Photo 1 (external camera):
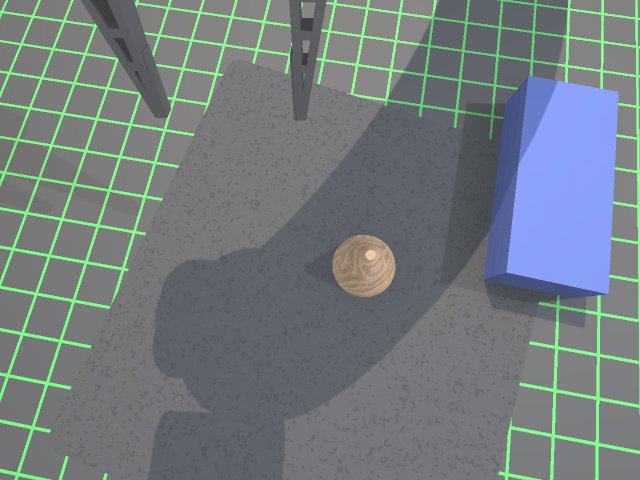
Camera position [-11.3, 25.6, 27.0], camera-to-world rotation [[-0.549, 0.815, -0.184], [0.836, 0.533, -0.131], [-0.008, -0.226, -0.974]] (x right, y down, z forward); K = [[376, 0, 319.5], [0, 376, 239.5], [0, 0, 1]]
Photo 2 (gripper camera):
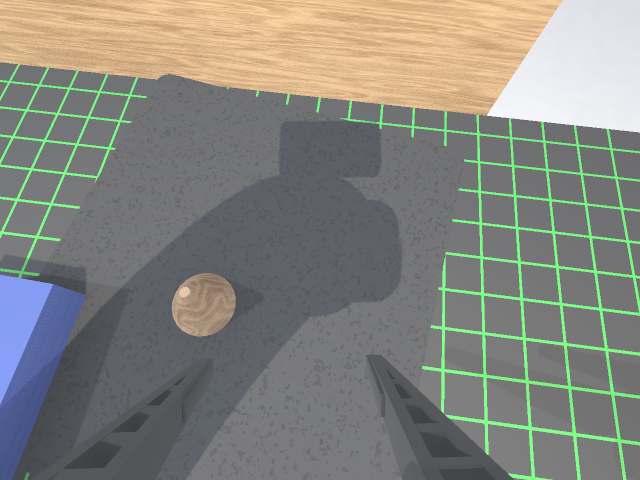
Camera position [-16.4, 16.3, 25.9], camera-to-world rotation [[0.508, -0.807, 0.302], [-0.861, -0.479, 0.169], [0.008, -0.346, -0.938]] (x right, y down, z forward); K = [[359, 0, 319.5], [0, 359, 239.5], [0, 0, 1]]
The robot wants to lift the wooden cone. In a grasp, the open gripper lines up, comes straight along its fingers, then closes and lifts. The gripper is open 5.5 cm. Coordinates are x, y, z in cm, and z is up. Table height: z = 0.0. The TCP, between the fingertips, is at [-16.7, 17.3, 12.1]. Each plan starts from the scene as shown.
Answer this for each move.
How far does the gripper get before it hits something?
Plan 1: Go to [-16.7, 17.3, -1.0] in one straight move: About 12.1 cm
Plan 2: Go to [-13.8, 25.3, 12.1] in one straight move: All the way
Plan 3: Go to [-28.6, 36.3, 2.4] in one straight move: About 21.4 cm
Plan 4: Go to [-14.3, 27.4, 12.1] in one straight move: All the way
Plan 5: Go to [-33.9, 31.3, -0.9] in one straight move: About 17.5 cm
